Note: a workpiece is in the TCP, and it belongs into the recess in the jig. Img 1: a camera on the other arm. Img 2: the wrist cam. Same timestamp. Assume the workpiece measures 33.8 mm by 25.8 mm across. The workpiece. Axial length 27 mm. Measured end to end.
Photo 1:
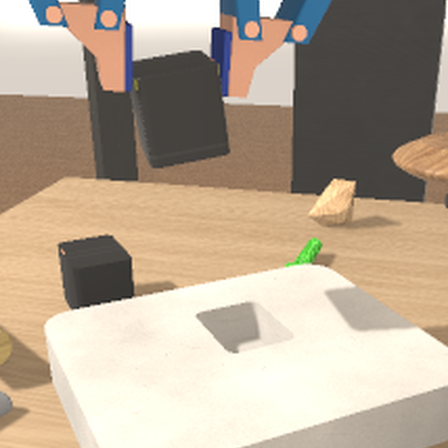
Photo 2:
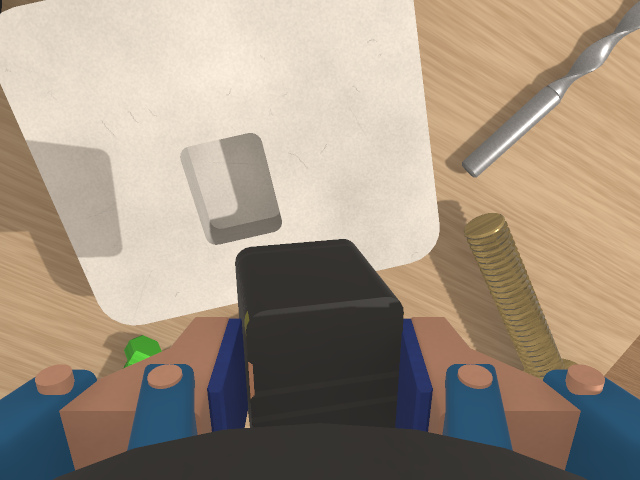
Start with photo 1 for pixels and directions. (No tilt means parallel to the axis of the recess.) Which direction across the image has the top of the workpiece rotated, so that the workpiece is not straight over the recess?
Left
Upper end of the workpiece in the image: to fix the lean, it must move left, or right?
right
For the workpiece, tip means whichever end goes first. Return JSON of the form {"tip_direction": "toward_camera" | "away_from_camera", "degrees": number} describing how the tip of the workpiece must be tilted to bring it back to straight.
{"tip_direction": "toward_camera", "degrees": 3}
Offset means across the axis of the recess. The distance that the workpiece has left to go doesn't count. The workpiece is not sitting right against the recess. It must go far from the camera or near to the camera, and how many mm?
Near to the camera, by 6.0 mm.
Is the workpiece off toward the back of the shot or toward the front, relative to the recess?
Toward the back
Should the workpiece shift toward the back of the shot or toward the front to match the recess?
Toward the front
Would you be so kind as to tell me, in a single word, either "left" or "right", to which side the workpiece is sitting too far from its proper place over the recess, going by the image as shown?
left
